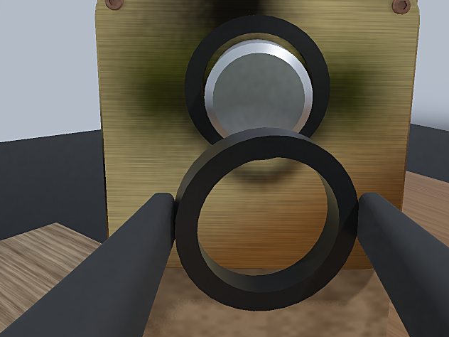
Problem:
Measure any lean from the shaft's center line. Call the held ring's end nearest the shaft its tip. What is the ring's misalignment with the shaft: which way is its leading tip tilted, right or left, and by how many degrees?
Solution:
Left, 11 degrees
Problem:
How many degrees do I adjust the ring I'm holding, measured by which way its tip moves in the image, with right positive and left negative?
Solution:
11°
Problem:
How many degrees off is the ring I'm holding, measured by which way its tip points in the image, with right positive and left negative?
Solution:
-11°
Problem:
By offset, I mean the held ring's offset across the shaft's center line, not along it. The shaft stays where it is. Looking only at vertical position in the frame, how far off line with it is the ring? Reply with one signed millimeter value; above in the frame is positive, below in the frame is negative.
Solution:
-21.2 mm
